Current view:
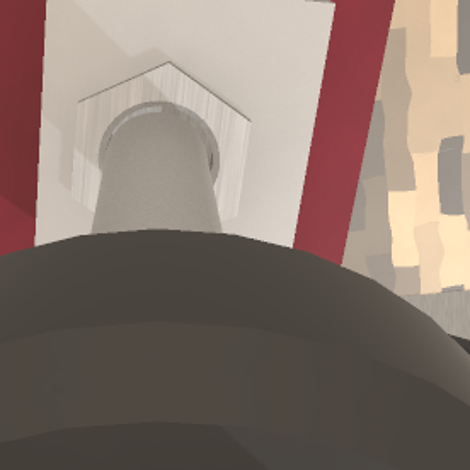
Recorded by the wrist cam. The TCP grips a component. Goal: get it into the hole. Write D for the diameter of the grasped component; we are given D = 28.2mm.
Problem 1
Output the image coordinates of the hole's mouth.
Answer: [158, 160]
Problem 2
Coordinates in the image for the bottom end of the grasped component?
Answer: [156, 160]
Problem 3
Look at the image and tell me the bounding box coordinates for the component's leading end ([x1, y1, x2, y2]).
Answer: [105, 112, 206, 207]
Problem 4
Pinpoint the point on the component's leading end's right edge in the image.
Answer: [205, 169]
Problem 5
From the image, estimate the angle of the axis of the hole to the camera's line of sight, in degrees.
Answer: 18
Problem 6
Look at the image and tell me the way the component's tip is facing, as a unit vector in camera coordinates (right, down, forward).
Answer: [0.01, -0.35, 0.94]
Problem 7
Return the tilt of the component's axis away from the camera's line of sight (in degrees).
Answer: 20
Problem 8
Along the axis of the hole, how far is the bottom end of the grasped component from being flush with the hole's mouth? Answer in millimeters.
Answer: 3.2 mm
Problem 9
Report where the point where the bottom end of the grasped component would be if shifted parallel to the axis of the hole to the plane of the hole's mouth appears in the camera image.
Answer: [156, 157]
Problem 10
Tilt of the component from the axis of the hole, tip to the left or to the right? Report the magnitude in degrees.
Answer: 4 degrees left
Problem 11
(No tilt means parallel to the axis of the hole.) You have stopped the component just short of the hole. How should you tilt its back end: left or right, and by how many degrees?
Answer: Left, 4°
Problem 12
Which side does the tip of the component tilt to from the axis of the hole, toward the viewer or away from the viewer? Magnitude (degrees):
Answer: 1 degree toward
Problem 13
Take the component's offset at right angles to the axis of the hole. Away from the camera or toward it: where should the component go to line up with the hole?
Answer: Away from it
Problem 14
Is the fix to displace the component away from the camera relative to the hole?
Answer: Yes
